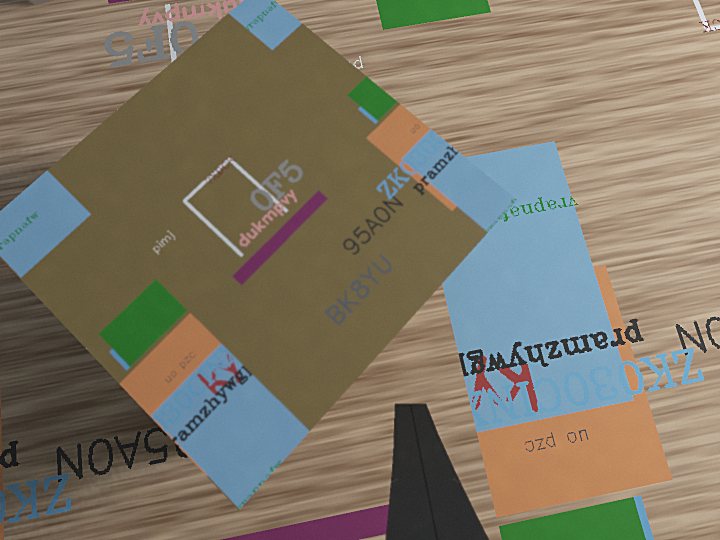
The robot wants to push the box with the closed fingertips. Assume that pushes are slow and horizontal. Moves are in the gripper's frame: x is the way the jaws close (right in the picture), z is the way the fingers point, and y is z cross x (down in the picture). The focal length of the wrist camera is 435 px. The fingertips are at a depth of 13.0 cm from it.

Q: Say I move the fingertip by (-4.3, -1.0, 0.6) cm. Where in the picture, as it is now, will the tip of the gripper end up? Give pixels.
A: (266, 374)

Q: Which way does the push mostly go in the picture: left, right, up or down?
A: left

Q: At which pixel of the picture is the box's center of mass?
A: (281, 258)

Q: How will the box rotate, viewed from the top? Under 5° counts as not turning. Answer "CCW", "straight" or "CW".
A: CW

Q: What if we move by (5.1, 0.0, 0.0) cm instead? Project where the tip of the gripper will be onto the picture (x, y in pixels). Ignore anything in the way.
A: (578, 416)

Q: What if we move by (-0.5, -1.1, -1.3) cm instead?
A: (396, 414)

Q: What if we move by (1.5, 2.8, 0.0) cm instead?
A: (452, 488)

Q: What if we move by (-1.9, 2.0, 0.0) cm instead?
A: (345, 470)

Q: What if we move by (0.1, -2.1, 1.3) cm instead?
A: (410, 332)
